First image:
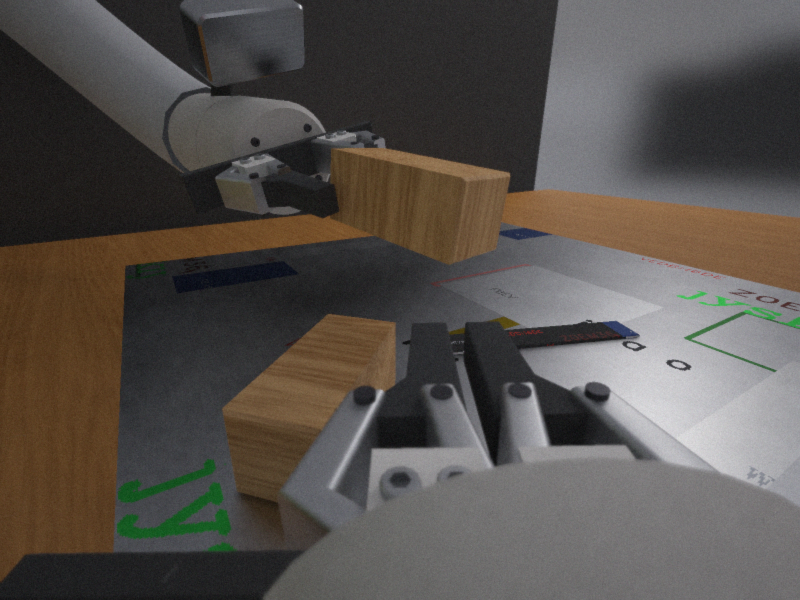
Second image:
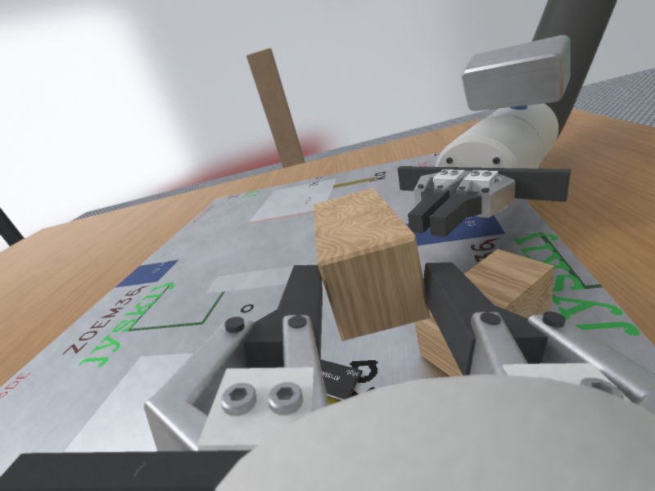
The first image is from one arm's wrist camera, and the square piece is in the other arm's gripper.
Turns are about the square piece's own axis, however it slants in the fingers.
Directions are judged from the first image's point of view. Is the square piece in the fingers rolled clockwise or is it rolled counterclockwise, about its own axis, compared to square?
clockwise
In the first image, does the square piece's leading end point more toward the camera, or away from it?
toward
